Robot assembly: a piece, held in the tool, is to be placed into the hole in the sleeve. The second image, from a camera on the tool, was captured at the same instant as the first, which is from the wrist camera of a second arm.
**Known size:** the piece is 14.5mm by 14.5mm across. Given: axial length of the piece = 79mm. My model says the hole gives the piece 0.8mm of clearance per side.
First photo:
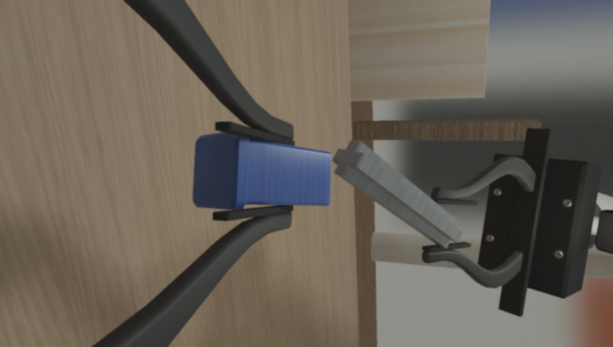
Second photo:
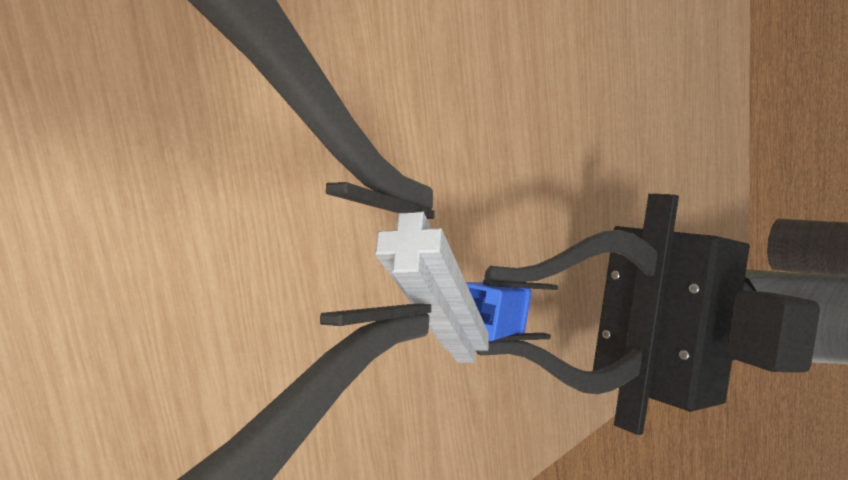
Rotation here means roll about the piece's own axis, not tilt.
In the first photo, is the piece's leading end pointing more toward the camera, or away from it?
toward
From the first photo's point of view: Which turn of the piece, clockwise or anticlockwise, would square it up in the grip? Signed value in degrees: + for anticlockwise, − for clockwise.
3.5
